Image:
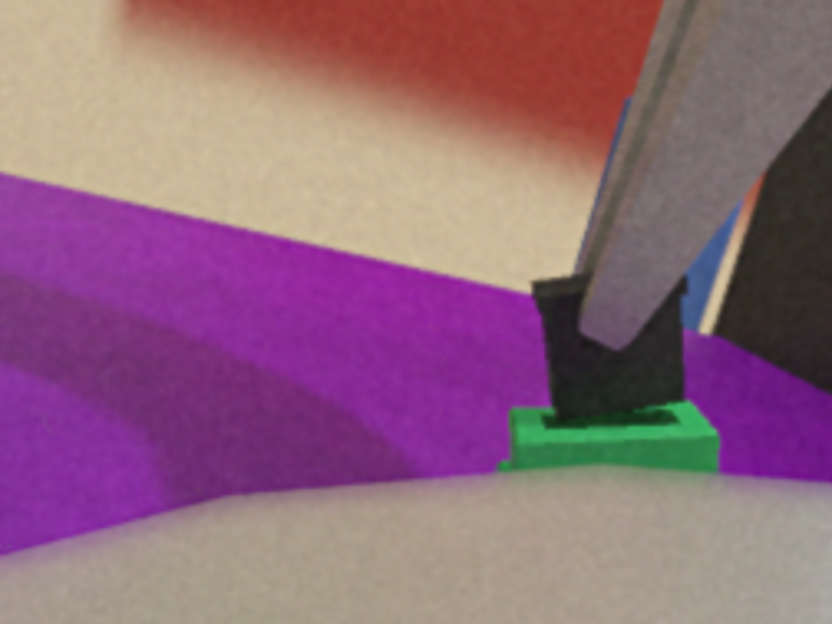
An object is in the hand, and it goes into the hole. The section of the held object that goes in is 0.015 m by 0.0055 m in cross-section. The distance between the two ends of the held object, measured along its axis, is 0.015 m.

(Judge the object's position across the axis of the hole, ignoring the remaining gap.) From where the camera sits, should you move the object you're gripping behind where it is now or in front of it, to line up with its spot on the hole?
In front
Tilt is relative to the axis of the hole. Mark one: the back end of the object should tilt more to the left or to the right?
right
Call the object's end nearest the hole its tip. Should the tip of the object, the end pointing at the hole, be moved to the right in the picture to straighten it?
No
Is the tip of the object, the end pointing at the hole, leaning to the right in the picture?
Yes
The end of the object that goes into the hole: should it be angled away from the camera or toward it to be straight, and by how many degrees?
Toward the camera, 10°
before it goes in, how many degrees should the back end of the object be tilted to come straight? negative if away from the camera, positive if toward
-10°
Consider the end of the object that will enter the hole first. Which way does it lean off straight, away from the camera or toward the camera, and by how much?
Away from the camera, 10°
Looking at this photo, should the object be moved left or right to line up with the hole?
It should be moved left.
